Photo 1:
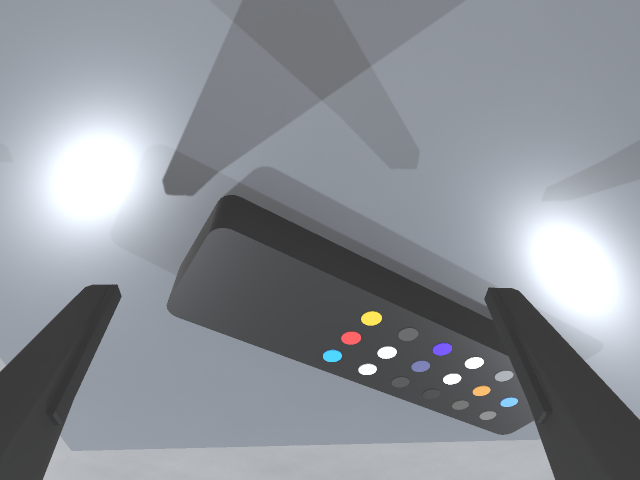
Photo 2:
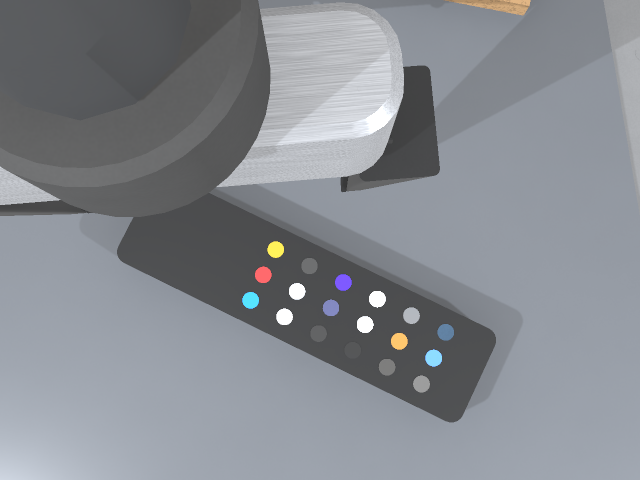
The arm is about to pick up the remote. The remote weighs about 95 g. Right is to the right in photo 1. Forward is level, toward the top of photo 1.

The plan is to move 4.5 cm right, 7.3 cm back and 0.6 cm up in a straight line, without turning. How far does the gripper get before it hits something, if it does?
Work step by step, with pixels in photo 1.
Path of the gripper's tip: (305, 291) to (427, 438)
Height above the table: 2.8 cm to 3.4 cm
Nothing is in the way.
Answer: All the way
